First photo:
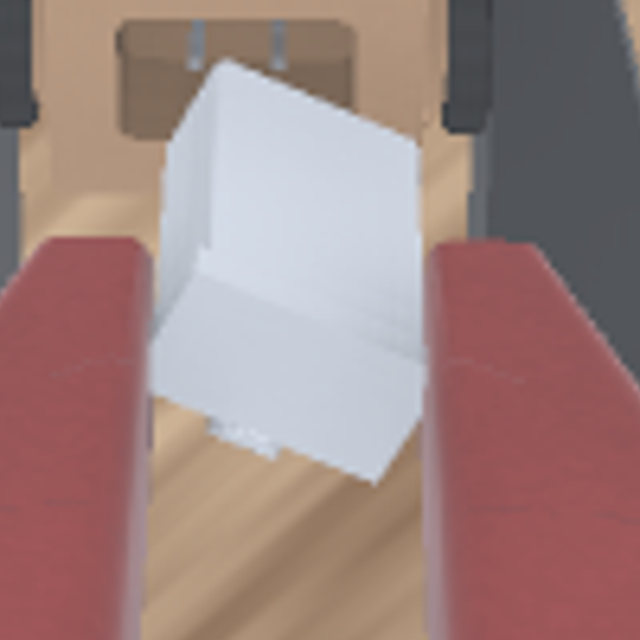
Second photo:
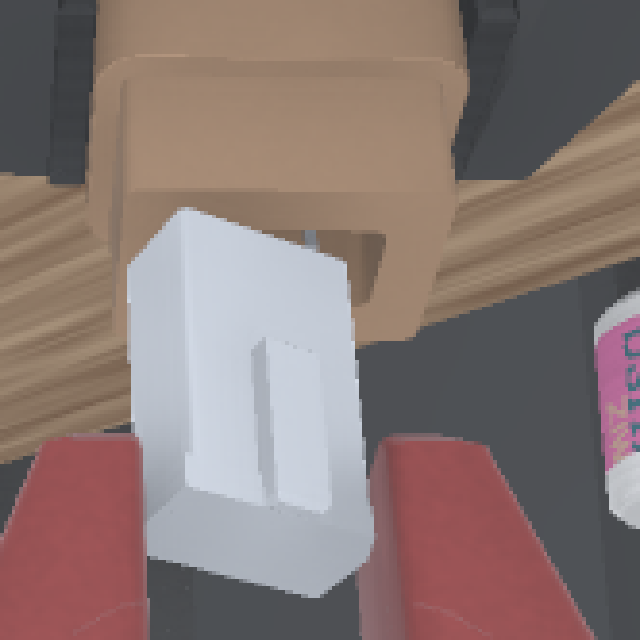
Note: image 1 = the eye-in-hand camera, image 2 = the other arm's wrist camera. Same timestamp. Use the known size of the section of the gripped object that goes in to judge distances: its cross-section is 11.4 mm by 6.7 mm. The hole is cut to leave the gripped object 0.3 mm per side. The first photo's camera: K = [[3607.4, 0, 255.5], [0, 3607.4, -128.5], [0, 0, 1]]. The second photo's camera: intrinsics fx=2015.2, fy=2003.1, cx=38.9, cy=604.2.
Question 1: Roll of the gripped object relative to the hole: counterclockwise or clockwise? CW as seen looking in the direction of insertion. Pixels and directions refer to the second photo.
Clockwise

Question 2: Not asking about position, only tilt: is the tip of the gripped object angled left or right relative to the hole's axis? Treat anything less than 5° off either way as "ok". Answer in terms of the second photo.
ok

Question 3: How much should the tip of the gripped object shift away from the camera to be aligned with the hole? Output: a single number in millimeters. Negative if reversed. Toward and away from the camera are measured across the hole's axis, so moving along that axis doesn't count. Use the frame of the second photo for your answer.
3.2

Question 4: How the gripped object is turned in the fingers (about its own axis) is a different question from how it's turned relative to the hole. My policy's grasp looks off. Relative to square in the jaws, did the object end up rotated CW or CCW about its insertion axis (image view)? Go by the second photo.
CW
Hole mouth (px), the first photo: (236, 80)
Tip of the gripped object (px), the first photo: (291, 146)
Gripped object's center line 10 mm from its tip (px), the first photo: (289, 263)
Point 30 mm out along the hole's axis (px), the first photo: (221, 458)
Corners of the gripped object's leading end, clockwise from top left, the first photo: (220, 53), (422, 140), (361, 236), (161, 152)
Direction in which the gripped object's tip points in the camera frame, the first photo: [0.02, -0.50, 0.87]
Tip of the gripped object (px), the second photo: (236, 263)
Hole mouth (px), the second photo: (277, 269)
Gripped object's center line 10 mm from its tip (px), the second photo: (245, 405)
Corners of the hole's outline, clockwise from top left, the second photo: (182, 229), (388, 231), (368, 307), (172, 305)
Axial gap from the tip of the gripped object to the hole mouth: 1.8 mm
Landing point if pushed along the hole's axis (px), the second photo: (234, 239)
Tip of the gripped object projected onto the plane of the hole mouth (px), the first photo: (292, 126)
